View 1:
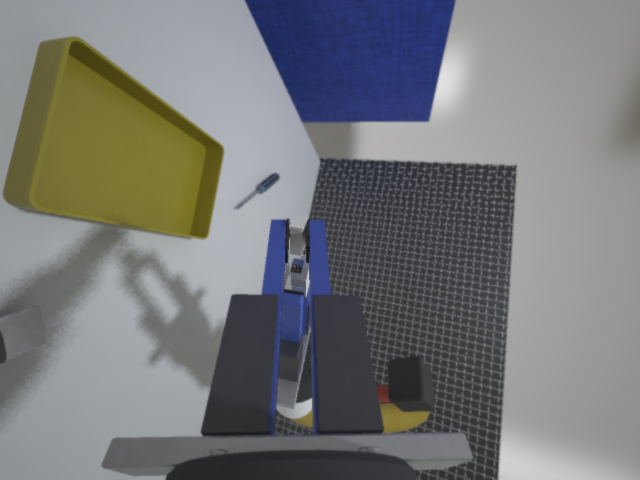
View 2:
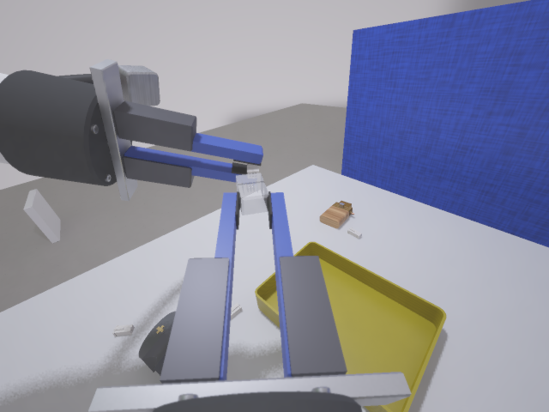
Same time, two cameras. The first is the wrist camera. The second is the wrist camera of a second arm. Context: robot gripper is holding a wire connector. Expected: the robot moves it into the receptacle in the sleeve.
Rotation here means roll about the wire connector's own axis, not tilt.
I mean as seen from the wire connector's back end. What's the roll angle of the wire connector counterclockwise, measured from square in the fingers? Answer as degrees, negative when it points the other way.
-15
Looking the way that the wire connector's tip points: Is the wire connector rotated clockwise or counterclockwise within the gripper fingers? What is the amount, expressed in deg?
15° clockwise
